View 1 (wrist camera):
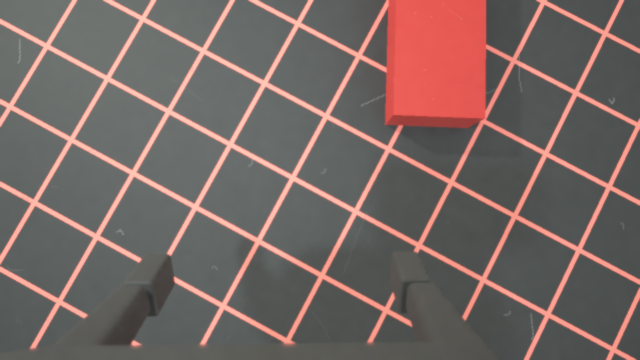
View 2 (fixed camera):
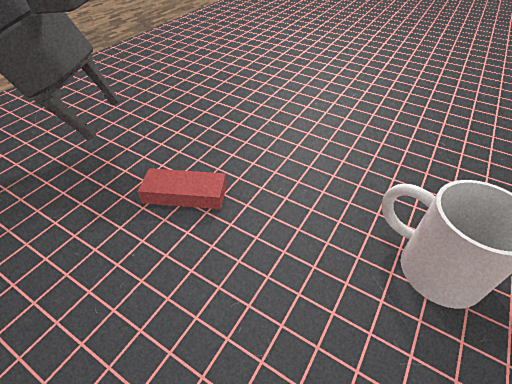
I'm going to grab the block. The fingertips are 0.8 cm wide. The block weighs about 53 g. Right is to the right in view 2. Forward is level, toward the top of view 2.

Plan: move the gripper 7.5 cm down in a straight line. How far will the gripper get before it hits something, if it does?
About 5.3 cm
